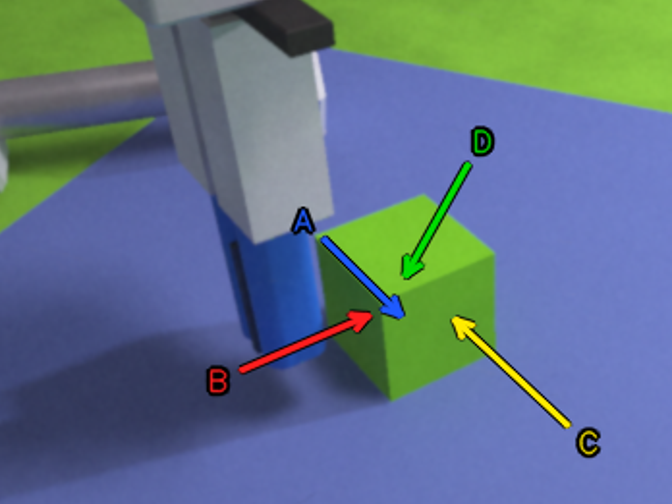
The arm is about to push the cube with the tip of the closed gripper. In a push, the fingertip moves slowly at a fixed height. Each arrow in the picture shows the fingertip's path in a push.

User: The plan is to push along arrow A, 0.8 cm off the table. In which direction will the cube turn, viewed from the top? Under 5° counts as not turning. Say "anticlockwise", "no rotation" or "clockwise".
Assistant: no rotation
